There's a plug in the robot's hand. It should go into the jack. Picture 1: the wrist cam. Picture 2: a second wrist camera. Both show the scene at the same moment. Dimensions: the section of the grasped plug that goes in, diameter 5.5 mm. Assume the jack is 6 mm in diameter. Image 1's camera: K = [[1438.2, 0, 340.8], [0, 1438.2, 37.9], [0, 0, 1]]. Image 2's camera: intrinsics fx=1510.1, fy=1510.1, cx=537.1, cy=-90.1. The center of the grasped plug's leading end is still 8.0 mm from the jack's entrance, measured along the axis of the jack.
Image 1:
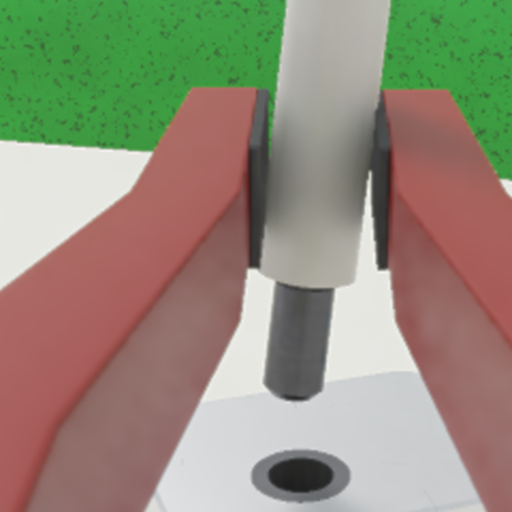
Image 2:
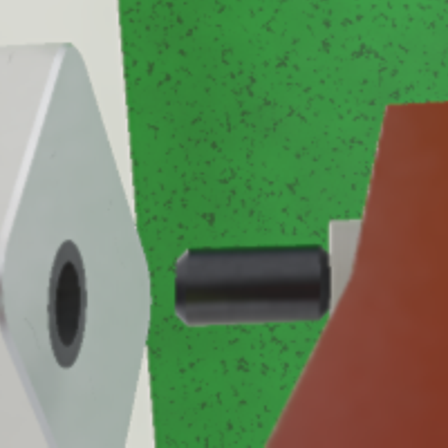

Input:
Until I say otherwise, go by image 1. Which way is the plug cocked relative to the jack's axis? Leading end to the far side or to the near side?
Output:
near side
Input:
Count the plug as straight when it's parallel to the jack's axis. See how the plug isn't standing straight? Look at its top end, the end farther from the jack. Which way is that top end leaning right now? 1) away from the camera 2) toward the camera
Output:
1
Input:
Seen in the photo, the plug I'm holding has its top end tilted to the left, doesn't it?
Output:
No
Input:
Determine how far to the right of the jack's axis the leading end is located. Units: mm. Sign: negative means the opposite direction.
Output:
-0.8
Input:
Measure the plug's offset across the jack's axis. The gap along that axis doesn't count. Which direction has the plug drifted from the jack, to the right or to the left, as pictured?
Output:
It has drifted to the left.
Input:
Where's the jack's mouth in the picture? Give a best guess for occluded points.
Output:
[300, 475]
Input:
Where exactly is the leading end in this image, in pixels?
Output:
[292, 393]
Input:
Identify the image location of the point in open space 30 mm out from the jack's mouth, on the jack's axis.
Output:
[303, 157]
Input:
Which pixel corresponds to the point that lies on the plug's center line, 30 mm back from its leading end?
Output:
[331, 60]
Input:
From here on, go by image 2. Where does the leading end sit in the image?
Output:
[176, 287]
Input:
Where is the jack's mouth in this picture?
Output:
[67, 303]
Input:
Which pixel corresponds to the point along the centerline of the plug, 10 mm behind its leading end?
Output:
[316, 282]
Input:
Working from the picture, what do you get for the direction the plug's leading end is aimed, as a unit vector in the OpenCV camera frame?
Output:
[-0.99, -0.01, -0.16]
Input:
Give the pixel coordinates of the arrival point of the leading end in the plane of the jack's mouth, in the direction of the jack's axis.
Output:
[65, 293]
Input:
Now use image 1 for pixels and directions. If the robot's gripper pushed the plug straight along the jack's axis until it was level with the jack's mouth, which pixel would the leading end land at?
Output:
[291, 475]
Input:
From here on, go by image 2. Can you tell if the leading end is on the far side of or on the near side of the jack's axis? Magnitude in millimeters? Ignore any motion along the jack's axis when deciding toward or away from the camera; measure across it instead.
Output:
near side, 0.4 mm
